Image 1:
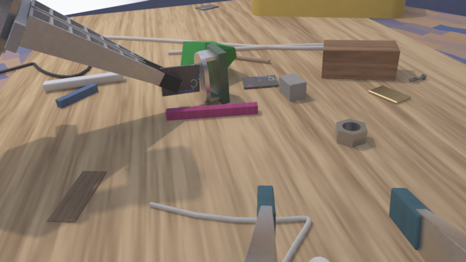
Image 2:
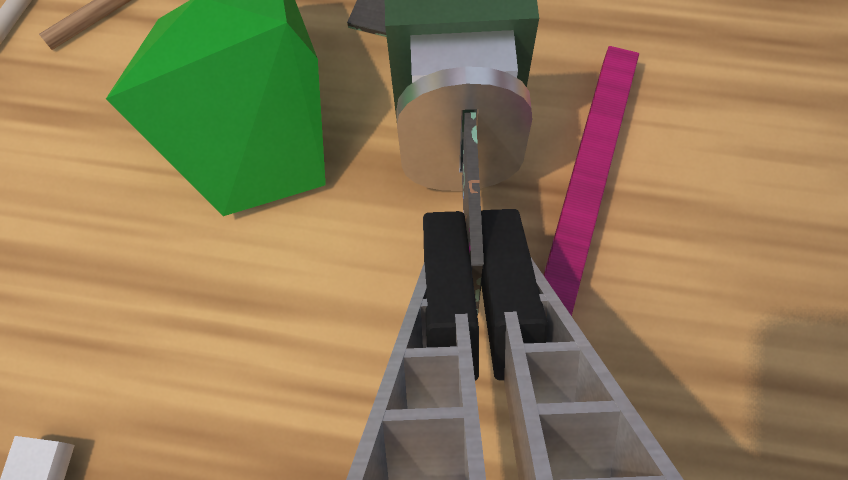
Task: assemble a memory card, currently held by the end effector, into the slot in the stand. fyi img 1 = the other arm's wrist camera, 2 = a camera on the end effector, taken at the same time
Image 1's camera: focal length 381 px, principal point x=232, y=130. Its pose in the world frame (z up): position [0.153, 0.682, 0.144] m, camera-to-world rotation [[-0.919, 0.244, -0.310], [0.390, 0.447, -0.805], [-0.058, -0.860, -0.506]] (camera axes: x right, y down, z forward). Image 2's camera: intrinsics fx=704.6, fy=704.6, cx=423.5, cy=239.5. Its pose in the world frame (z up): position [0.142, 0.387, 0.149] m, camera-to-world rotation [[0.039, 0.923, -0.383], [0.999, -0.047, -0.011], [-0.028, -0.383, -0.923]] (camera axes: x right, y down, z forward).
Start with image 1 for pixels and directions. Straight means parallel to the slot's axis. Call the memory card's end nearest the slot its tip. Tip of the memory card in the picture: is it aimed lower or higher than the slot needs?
lower

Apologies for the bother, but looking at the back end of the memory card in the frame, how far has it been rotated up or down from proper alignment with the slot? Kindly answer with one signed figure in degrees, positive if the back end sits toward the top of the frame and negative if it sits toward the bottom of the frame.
+5°

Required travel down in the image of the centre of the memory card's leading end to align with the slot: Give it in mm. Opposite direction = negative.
0
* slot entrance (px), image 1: x=200, y=77
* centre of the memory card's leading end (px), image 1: x=199, y=77
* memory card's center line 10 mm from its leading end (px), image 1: x=187, y=79
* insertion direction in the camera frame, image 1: [0.92, -0.24, 0.31]
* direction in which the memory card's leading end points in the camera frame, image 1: [0.93, -0.16, 0.33]
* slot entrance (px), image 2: x=468, y=143
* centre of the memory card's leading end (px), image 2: x=468, y=148
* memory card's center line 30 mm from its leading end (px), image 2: x=474, y=282
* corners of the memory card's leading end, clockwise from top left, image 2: x=464, y=112, x=475, y=111, x=471, y=179, x=462, y=179
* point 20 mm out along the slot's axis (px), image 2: x=474, y=233
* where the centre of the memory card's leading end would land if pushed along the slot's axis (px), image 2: x=468, y=143
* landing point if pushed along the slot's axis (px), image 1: x=200, y=77

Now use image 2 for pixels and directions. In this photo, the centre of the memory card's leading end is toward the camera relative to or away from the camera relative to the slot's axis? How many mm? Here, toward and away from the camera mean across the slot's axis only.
0 mm
